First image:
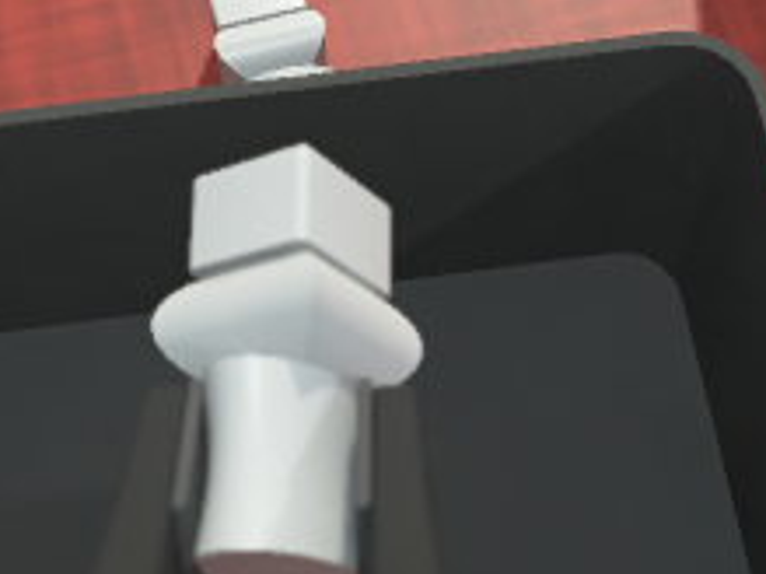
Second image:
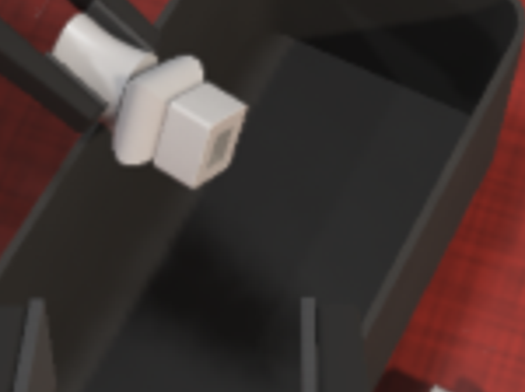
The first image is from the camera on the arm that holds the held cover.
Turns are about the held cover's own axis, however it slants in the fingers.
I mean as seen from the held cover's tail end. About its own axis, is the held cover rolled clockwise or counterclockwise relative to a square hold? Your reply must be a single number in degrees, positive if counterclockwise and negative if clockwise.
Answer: 31

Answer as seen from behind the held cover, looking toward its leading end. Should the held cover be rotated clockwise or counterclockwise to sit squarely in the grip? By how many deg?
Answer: 31 deg clockwise
